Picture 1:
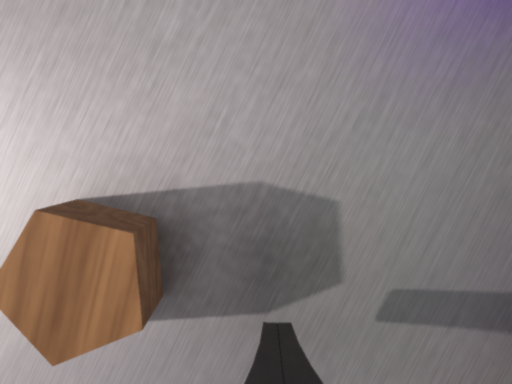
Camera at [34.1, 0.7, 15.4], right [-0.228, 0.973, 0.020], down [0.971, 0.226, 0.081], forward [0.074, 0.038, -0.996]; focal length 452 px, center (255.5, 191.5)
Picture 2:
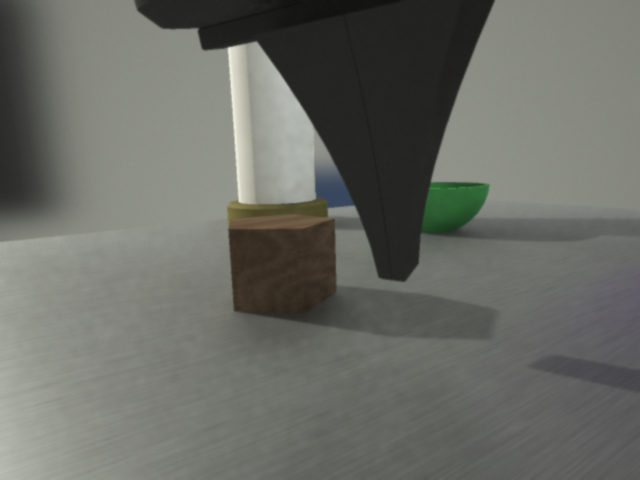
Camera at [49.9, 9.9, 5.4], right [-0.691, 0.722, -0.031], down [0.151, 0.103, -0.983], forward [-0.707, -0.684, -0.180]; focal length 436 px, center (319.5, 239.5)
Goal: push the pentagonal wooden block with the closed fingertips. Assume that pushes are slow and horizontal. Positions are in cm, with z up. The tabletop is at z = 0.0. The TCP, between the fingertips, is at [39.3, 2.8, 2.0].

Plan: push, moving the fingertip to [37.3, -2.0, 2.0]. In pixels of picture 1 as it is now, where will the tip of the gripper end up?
[132, 239]

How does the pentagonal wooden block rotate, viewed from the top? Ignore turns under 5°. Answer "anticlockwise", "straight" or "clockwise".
anticlockwise

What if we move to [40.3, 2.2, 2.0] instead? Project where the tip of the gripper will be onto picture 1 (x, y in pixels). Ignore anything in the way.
[248, 363]

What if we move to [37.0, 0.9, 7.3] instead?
[223, 308]
